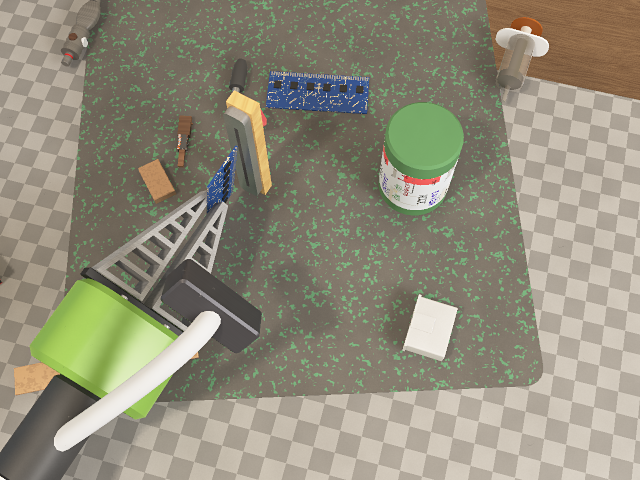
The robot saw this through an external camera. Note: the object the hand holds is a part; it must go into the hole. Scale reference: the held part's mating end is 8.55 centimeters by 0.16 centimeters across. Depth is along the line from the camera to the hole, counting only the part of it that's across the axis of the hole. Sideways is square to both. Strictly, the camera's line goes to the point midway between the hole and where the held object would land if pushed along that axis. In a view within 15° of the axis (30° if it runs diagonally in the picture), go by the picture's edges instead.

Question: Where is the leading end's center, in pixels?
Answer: (234, 170)
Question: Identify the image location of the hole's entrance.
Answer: (242, 159)
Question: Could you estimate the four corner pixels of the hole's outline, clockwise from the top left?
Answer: (234, 128), (237, 130), (249, 186), (246, 185)
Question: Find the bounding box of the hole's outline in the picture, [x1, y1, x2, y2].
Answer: [234, 128, 249, 186]
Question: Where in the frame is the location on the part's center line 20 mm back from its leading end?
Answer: (219, 191)
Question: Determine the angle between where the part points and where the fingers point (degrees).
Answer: 0
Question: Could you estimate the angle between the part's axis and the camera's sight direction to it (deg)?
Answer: 70
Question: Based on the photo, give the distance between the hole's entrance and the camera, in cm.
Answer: 54.8 cm
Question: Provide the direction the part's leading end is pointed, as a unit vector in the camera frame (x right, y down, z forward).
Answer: [0.49, -0.81, 0.33]
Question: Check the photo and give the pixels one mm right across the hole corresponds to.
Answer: 1.4
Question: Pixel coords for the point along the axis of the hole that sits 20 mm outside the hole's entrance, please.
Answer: (227, 181)
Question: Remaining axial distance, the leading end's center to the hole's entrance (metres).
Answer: 0.008 m
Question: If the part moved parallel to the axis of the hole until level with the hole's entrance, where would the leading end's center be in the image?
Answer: (240, 161)
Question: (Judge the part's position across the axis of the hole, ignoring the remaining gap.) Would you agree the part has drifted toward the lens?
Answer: No
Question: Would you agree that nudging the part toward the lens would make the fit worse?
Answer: No
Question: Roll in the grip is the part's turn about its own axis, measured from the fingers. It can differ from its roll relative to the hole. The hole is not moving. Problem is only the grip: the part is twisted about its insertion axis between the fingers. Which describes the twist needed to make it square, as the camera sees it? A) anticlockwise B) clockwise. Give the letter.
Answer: B
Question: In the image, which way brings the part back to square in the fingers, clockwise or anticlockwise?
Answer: clockwise
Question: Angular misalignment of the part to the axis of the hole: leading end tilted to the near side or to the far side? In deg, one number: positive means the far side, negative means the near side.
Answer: 0
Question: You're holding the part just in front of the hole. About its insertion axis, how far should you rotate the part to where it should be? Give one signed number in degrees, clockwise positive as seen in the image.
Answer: -10°
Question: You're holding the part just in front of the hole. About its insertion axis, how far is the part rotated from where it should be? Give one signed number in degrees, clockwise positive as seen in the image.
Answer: +10°
